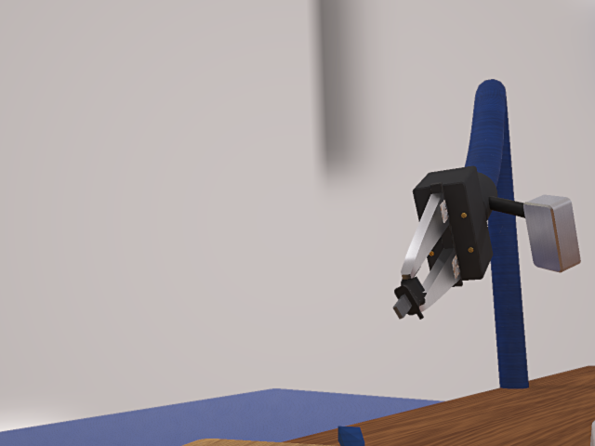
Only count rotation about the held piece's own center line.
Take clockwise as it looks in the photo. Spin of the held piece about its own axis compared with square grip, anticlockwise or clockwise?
Anticlockwise
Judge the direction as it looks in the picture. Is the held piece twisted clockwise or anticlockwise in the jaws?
Anticlockwise
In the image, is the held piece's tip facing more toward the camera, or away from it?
Toward
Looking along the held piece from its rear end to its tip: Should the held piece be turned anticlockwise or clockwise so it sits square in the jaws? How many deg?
Anticlockwise, 19°
